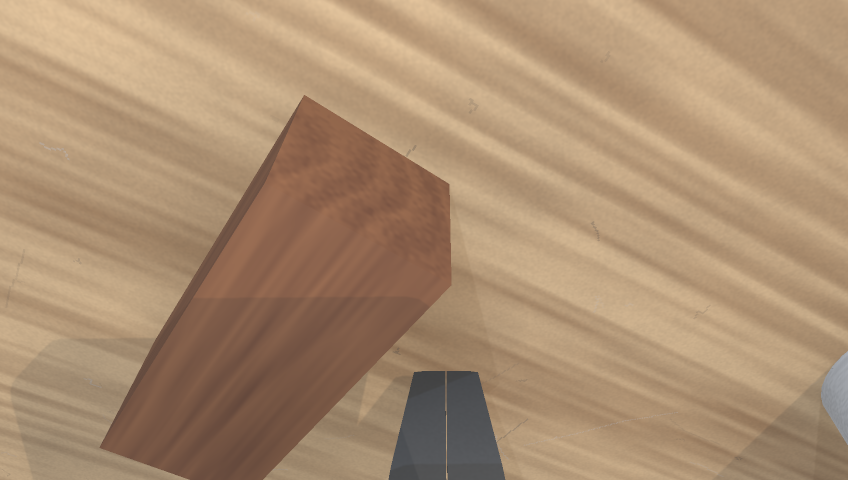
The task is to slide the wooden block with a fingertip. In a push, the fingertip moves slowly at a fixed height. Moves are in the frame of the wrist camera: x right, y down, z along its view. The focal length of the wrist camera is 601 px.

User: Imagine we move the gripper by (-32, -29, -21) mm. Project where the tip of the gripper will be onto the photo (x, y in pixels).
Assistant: (272, 240)

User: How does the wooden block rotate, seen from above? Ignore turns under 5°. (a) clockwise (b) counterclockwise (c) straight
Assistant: b

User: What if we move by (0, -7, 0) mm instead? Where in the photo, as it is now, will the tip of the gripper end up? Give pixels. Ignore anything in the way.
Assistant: (445, 344)
